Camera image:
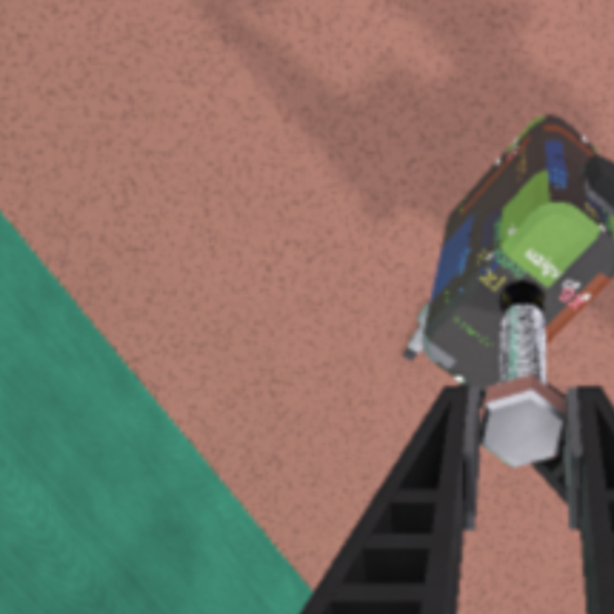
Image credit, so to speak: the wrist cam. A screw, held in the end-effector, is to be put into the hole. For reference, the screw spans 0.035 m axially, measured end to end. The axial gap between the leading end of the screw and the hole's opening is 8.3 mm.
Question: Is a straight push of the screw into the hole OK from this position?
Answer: Yes. It's lined up and straight, so guide it straight in.
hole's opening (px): [522, 301]
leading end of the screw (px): [522, 322]
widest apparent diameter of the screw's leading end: 41 px
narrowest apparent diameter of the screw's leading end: 36 px
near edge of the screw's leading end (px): [523, 303]
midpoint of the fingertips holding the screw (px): [522, 422]
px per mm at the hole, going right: 5.2
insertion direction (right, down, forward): [-0.02, -0.42, 0.91]
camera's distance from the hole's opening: 17.2 cm
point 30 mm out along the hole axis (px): [522, 385]
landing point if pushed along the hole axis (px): [523, 301]
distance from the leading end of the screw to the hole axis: 0.2 mm
